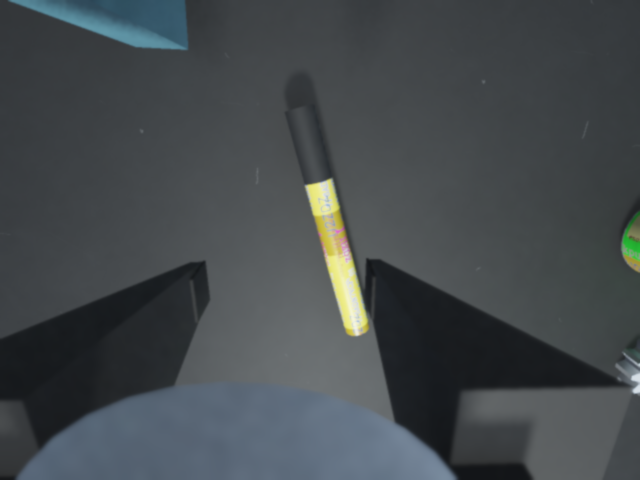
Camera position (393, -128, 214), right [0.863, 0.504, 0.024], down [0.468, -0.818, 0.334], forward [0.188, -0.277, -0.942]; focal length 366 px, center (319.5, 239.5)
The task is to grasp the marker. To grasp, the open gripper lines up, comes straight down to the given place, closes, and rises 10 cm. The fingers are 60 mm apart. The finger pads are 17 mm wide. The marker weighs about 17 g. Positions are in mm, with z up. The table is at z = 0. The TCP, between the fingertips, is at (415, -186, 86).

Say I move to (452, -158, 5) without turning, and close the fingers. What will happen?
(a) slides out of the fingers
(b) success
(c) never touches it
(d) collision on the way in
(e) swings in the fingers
d

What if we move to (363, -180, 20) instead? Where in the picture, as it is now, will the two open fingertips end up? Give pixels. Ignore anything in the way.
(153, 171) and (268, 170)

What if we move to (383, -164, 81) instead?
(155, 187) and (320, 186)

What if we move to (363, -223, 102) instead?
(9, 318) and (186, 315)

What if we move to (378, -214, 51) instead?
(130, 259) and (257, 257)

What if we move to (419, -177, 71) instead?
(235, 251) and (378, 249)

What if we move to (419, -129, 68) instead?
(290, 147) and (443, 146)

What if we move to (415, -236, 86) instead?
(158, 374) and (301, 371)

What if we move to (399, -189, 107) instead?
(140, 293) and (327, 290)
